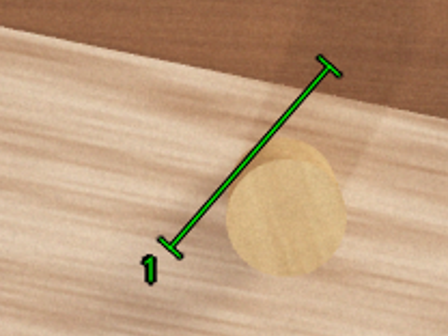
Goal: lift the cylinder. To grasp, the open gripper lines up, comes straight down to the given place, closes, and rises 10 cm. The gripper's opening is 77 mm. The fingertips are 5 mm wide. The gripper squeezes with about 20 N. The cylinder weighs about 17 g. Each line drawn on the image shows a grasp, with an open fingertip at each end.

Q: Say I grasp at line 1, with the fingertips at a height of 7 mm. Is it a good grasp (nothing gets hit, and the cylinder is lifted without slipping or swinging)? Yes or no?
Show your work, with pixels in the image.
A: Open fingertips: (170, 247) and (329, 66)
Way in: clear.
The fingers overlap it by 22 mm from their tips.
They meet a corner or a slope.
That's too steep for friction to hold.
Answer: No
